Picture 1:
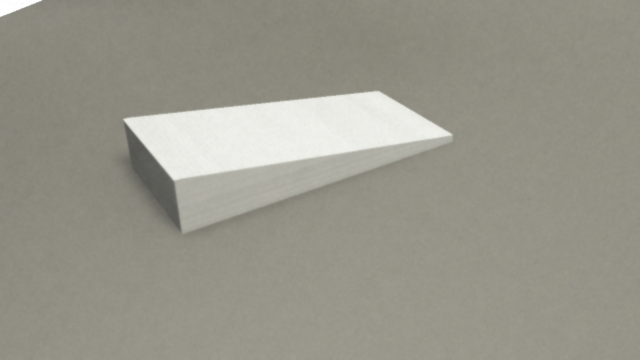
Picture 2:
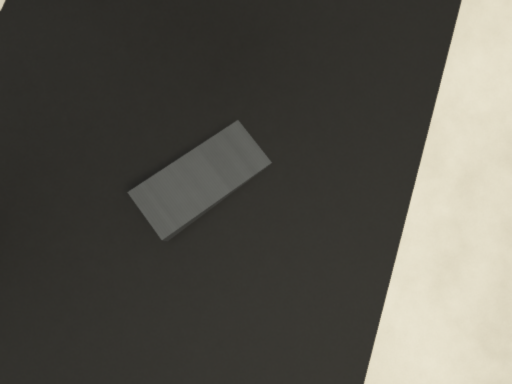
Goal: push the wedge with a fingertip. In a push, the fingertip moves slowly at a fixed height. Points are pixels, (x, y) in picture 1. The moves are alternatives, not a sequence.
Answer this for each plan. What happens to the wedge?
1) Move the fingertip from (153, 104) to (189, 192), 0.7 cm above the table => It slides, and turns counterclockwise by about 40° (seen from above).
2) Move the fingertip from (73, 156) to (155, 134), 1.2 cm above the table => It slides, and turns clockwise by about 10° (seen from above).
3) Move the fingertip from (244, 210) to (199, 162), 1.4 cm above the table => It slides, and turns clockwise by about 20° (seen from above).
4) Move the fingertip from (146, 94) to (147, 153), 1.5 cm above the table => It slides, and turns counterclockwise by about 25° (seen from above).
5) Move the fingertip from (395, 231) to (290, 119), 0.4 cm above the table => It slides, and turns counterclockwise by about 50° (seen from above).
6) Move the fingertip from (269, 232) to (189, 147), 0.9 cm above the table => It slides, and turns clockwise by about 35° (seen from above).
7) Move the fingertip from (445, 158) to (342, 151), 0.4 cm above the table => It slides, and turns counterclockwise by about 15° (seen from above).
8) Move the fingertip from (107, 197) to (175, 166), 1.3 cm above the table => It slides along with almost no turn.
